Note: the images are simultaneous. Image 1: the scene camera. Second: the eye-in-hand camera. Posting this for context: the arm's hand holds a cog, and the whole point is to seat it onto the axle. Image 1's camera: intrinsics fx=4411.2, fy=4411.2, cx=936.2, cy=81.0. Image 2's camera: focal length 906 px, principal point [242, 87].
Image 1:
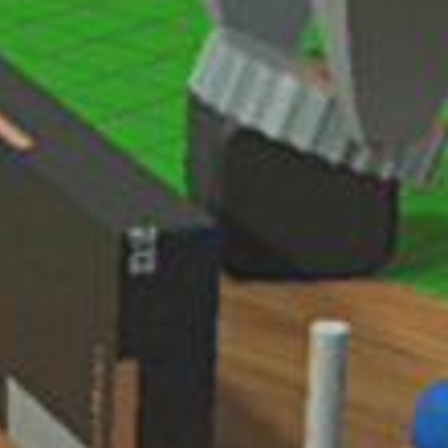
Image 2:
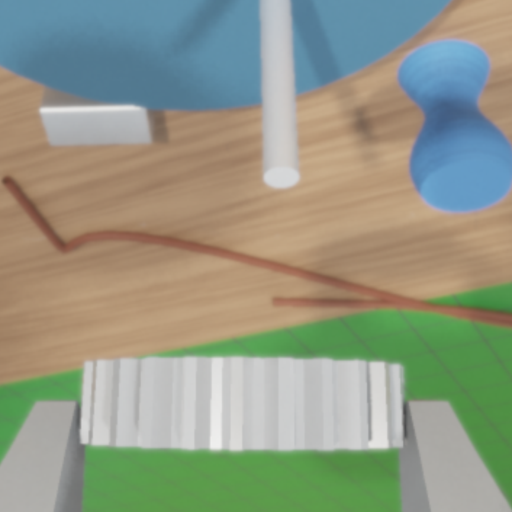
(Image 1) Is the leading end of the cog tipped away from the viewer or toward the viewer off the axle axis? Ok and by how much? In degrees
10° toward
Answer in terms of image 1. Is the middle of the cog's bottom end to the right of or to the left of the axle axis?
Left
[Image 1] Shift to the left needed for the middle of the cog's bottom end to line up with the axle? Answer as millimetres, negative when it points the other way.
-4.4
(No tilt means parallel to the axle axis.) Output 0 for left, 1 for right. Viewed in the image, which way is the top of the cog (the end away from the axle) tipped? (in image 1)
1
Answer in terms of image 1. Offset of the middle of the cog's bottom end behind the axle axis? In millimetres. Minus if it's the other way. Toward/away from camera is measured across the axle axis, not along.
-8.7
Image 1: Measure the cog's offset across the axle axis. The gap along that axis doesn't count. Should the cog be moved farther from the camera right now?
Yes
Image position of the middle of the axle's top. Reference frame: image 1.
[330, 327]
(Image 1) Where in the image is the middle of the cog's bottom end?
[309, 133]
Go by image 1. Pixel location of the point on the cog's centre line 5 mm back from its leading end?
[322, 101]
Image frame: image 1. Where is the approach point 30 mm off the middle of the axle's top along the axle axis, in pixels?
[339, 137]
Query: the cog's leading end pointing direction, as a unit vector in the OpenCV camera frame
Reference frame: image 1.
[-0.39, 0.92, 0.07]
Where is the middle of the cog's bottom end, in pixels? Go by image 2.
[243, 365]
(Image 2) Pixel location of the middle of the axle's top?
[281, 177]
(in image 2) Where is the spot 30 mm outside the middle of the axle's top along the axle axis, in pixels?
[288, 368]
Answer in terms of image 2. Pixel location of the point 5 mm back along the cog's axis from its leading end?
[242, 409]
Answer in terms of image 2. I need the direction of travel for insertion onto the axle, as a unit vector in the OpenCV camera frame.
[0.00, -0.75, 0.66]
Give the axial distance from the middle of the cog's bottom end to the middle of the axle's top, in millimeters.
33.2
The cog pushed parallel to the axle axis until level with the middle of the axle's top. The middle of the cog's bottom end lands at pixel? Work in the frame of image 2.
[242, 145]
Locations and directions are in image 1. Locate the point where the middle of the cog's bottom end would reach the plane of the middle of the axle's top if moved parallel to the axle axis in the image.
[299, 346]
